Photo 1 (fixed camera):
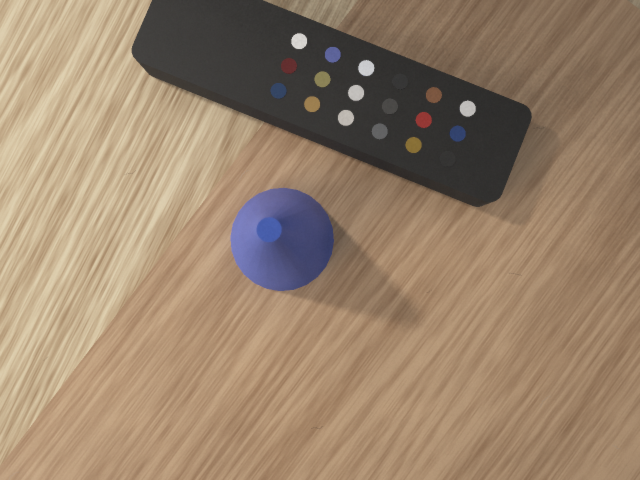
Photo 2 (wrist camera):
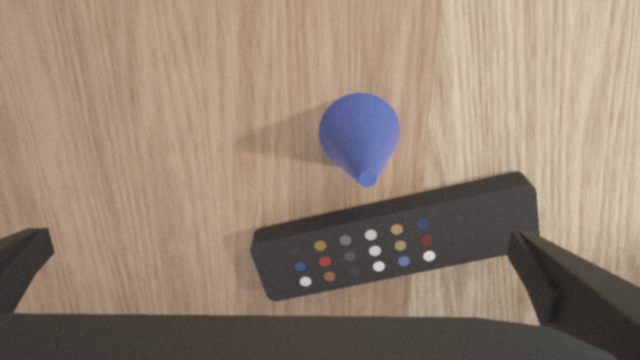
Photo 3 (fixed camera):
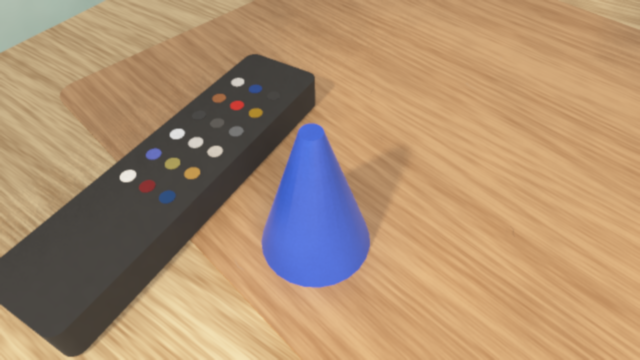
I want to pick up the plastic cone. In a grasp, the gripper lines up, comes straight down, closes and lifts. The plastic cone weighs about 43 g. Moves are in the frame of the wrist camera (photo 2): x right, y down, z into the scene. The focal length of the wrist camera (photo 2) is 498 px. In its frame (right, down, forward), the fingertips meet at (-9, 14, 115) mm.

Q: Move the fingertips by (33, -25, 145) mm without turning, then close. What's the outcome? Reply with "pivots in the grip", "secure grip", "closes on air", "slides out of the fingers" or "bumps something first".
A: secure grip

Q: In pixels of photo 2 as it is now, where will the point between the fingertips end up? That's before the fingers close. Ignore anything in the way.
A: (366, 159)

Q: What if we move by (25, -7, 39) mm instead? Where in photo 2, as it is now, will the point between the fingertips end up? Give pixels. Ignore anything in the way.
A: (371, 203)

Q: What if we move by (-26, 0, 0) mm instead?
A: (165, 241)

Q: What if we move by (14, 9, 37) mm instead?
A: (334, 257)

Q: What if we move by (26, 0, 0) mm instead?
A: (390, 241)

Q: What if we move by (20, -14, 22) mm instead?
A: (359, 181)

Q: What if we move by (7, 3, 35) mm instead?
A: (313, 238)
